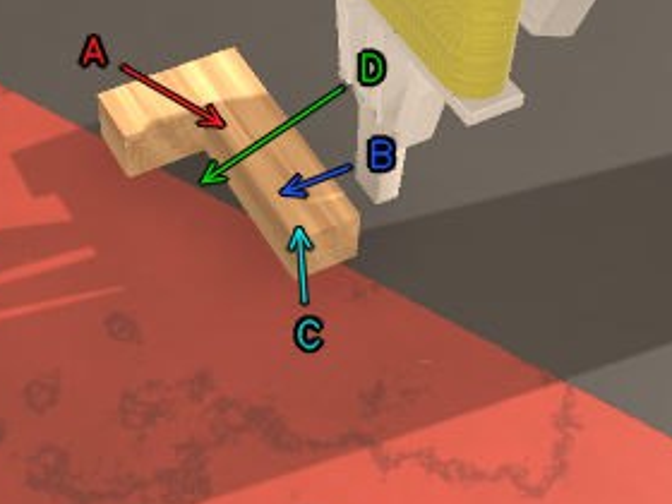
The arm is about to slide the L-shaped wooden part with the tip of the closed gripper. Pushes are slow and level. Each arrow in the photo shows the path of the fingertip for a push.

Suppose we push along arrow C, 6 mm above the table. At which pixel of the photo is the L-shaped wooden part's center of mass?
(234, 149)

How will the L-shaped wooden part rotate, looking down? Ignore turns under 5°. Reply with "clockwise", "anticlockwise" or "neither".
anticlockwise
